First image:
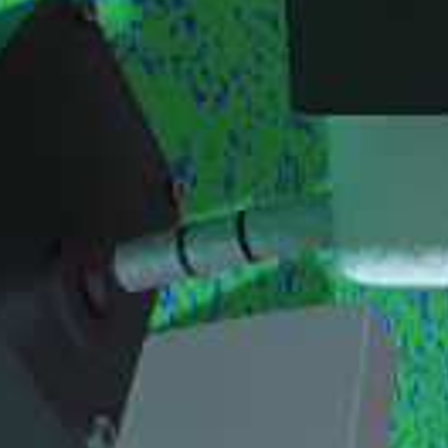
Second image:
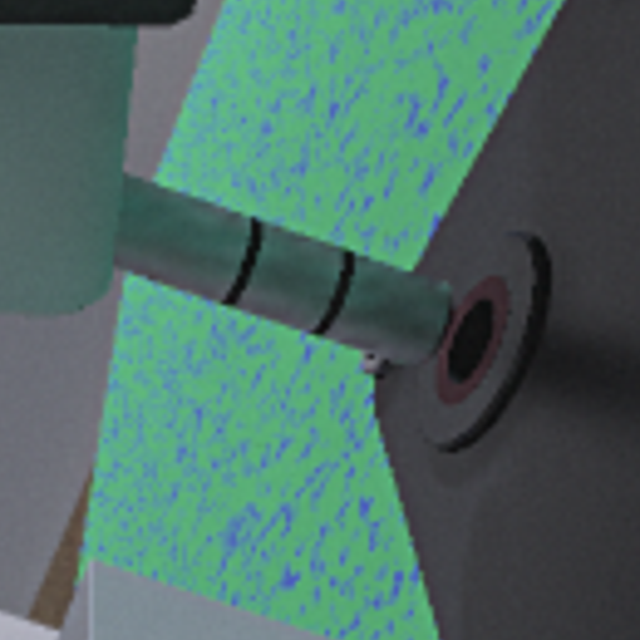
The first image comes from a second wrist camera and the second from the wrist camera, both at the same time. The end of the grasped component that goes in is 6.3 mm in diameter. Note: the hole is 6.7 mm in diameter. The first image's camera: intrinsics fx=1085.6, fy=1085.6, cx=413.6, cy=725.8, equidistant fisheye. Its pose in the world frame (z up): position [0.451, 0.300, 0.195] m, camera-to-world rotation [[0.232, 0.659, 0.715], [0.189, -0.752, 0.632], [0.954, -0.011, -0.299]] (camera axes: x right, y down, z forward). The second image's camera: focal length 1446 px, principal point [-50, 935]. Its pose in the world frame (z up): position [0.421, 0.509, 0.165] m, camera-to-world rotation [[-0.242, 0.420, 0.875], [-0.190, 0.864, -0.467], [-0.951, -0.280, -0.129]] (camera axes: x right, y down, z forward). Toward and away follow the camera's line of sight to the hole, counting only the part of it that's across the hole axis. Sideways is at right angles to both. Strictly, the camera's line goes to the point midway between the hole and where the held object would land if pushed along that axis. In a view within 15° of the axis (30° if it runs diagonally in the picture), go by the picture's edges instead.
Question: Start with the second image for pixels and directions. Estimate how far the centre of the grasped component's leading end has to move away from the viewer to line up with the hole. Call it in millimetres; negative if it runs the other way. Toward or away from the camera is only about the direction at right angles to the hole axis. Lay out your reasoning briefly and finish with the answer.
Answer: The second image: tip at [439, 330], hole at [471, 341]
The first image: tip at [121, 268], hole at [93, 291]
Let g be the gap along the axis, d the offset away from the second image's camera, and s the offset downward in the second image
s ≈ -0.1 mm
In the second image it looks 2.6 mm out along the axis: 0.9 g + 0.43 d = 2.6
In the first image it looks -1.7 mm across the axis (down is positive): 0.82 d + 0.57 s = -1.7
Solving: g = 3.8 mm, d = -2.0 mm
Answer: 2.0

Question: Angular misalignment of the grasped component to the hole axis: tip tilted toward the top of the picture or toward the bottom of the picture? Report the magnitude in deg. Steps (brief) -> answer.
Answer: Tip at [439, 330]
20 mm back along its center line: [202, 249]
If it were straight, that would be at [203, 261]
The difference has a component of 11.1 px toward the top of the picture
At about 14.77 px/mm, that's 11.1 / 14.77 = 0.8 mm
Its back end leans asin(0.8 / 20) = 2° that way, so its tip points toward the bottom of the picture
Answer: down, 2°
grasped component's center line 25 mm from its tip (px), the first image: [318, 220]
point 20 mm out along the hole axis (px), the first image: [248, 246]
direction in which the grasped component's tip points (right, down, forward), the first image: [-0.96, 0.07, 0.27]
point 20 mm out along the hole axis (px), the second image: [242, 274]
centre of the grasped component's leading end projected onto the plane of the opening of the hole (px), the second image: [482, 342]
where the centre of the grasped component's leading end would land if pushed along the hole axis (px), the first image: [93, 277]

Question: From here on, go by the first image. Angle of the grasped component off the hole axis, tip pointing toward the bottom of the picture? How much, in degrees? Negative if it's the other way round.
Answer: -2

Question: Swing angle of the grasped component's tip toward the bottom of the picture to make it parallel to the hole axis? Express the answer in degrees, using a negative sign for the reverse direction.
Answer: 2
